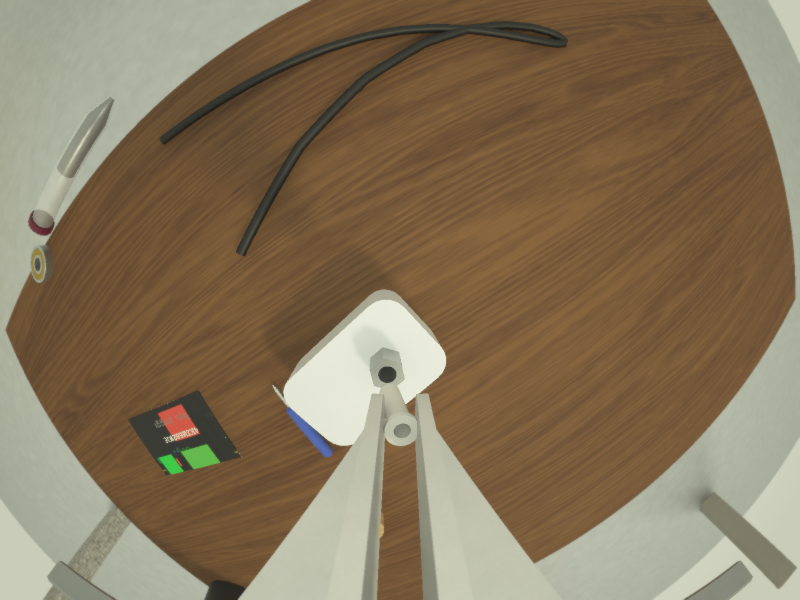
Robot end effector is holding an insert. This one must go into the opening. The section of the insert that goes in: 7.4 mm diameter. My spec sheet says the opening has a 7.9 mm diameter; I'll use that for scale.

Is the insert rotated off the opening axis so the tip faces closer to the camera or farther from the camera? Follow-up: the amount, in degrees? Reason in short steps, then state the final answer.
If it were straight, the insert would be seen about 28° from end-on
It's seen about 25° from end-on
Its back end leans 28 - 25 = 3° closer to the camera, so its tip points farther from the camera
So: Farther, 3 deg

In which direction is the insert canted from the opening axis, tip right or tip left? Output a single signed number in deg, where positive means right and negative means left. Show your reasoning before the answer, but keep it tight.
Tip at (389, 393)
20 mm back along its center line: (398, 419)
If it were straight, that would be at (392, 424)
The difference has a component of 6.4 px right
At about 3.4 px/mm, that's 6.4 / 3.4 = 1.9 mm
Its back end leans asin(1.9 / 20) = 5° that way, so its tip points left
So: -5

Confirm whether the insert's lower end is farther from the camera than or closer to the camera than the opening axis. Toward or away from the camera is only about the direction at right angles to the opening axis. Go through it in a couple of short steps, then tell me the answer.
Tip at (389, 393), opening at (387, 374)
Gap along the axis ≈ 24.0 mm
Pushed straight in, it lands at (387, 367)
Its miss has a component of 7.4 px closer to the camera
Scale that way ≈ 2.16 px/mm
Offset = 7.4 / 2.16 = 3.4 mm
So: Closer

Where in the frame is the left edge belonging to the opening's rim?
(378, 375)

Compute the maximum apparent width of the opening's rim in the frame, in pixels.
19 px

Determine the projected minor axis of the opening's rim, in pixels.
17 px

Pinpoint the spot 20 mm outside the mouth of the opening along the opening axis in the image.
(389, 396)

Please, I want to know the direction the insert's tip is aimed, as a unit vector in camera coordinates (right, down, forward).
[-0.16, -0.12, 0.98]

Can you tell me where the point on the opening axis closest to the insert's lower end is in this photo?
(389, 402)
